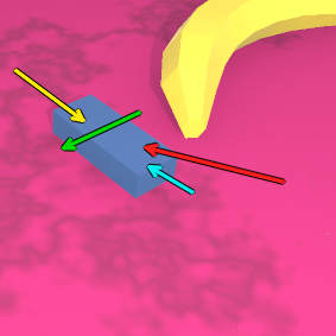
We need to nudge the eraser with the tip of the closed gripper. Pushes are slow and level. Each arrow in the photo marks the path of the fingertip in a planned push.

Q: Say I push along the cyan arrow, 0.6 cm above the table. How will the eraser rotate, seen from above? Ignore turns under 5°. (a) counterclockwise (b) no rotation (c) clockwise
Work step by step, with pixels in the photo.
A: The push goes from [192, 192] to [149, 166].
In the photo, it goes mostly left.
The center of mass is at [111, 142].
The push's line passes through the center of mass.
Pushing left, through the center of mass, slides it with almost no turn.
Answer: b
